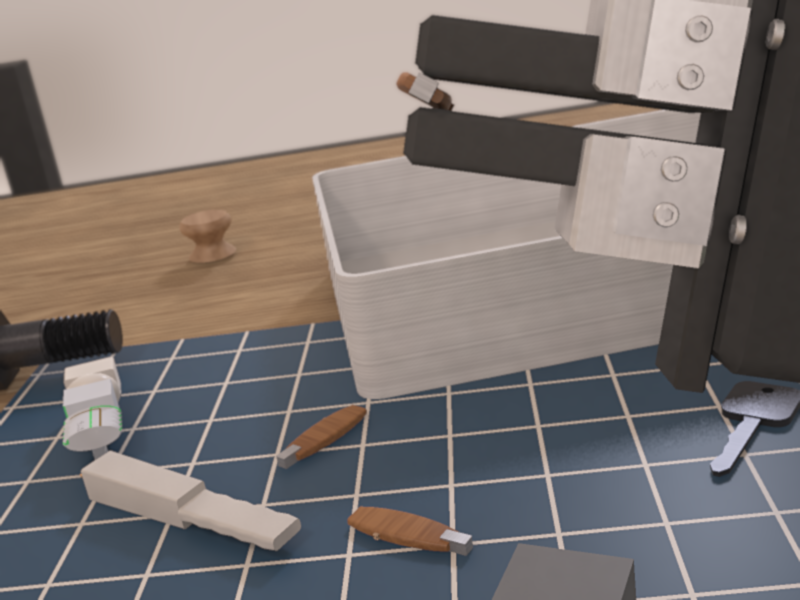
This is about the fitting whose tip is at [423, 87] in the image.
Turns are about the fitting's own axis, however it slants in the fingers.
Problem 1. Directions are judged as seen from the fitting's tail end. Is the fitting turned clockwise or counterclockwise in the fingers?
Counterclockwise

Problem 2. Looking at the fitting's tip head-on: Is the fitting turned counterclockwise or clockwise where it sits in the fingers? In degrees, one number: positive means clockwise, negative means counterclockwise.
20

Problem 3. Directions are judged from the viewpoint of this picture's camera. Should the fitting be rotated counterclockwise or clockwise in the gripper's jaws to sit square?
Counterclockwise

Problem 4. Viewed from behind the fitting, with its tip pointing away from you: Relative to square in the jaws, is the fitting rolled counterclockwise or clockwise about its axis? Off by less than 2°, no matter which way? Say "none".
Counterclockwise
